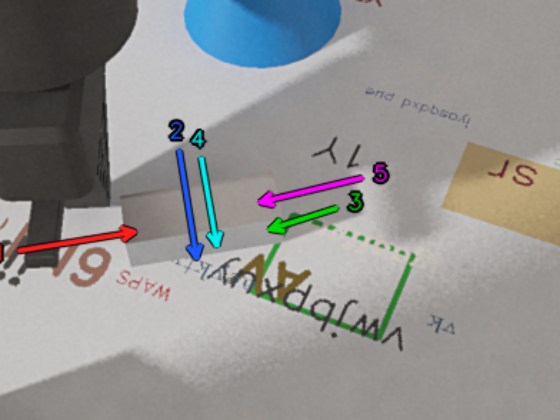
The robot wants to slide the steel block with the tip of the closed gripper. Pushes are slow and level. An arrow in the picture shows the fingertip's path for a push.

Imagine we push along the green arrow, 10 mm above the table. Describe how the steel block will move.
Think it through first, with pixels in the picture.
The push goes from (336, 208) to (270, 229).
In the picture, it goes mostly left.
The center of mass is at (202, 219). Projected to the push's height, it's at (201, 214).
The push's line passes below the center of mass.
Pushing left, below the center of mass, turns it clockwise.
Answer: It slides, and turns clockwise by about 10° (seen from above).
